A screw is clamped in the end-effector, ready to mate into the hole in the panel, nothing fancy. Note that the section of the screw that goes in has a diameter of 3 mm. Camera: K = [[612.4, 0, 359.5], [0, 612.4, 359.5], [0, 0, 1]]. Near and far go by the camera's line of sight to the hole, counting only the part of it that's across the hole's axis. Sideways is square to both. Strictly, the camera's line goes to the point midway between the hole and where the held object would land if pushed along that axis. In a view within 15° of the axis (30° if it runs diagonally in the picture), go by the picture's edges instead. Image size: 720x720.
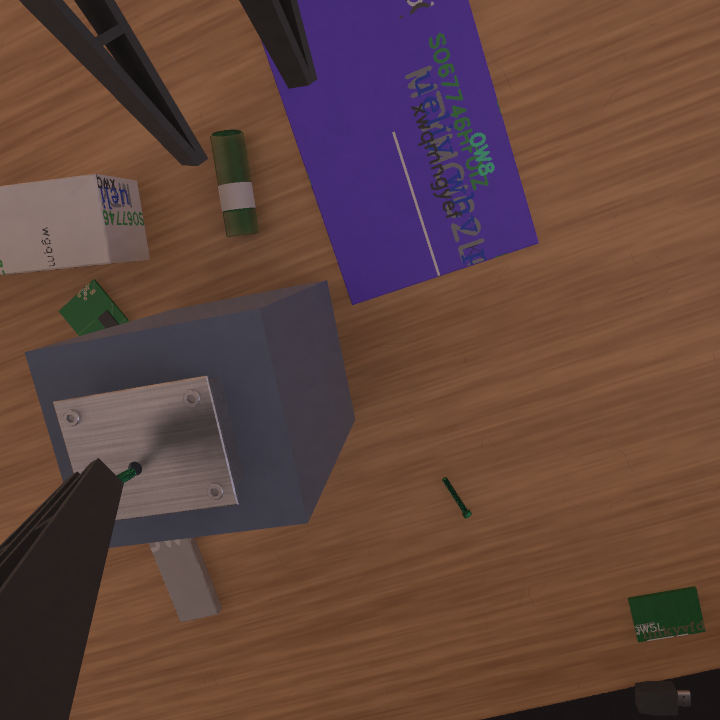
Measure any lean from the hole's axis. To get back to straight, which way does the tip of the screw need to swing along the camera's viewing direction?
Toward the camera
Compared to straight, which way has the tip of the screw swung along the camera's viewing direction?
Away from the camera
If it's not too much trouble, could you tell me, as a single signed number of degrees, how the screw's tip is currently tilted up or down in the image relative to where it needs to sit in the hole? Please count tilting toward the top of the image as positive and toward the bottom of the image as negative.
-4°
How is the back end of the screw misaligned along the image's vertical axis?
Tilted up
